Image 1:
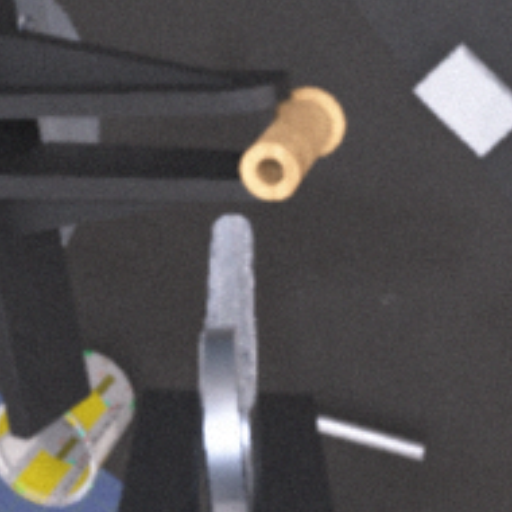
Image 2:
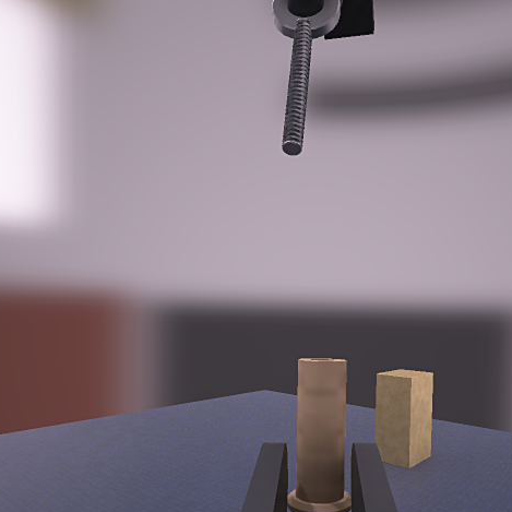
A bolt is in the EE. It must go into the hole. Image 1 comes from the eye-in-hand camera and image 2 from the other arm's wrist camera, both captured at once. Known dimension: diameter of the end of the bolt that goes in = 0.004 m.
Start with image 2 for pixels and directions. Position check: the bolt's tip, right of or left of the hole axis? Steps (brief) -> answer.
Tip at [291, 149], hole at [322, 359]
Gap along the axis ≈ 39.1 mm
Pushed straight in, it lands at [287, 356]
Its miss has a component of 35.1 px left
Scale that way ≈ 5.59 px/mm
Offset = 35.1 / 5.59 = 6.3 mm
=> left
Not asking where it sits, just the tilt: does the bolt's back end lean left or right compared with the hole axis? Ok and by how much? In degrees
right, 3 deg
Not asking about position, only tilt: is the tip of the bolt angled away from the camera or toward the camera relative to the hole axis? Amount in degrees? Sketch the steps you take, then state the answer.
If it were straight, the bolt would be seen about 113° from end-on
It's seen about 129° from end-on
Its back end leans 129 - 113 = 16° away from the camera, so its tip points toward the camera
=> toward, 16 deg
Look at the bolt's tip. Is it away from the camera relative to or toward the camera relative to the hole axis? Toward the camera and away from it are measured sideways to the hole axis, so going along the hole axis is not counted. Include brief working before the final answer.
Image 2: tip at [291, 149], hole at [322, 359]
Image 1: tip at [232, 231], hole at [269, 171]
Let g be the gap along the axis, d the offset away from image 2's camera, and s the offset to the right in image 2
s ≈ -6.3 mm
In image 2 it looks 39.5 mm out along the axis: 1.0 g + 0.06 d = 39.5
In image 1 it looks 7.1 mm out along the axis: 0.41 g - 0.66 d + 0.62 s = 7.1
Solving: g = 39.0 mm, d = 7.6 mm
=> away
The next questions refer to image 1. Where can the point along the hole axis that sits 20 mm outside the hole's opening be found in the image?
[227, 225]
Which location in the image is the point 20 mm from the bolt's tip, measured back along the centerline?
[230, 325]
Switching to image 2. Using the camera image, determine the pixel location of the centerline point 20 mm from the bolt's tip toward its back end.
[300, 67]
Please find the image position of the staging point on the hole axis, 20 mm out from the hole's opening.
[324, 242]
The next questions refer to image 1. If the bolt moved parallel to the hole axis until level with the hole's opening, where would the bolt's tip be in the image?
[316, 122]
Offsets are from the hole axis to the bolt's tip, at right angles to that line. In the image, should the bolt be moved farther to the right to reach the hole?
No
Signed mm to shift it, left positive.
6.3 mm
